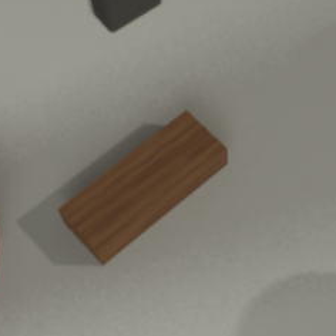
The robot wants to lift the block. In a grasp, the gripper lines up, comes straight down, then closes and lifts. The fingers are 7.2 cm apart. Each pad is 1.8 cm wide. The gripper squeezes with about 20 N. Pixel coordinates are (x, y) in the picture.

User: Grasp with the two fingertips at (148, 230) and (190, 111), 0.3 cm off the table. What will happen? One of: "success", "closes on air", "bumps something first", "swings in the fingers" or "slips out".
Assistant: bumps something first
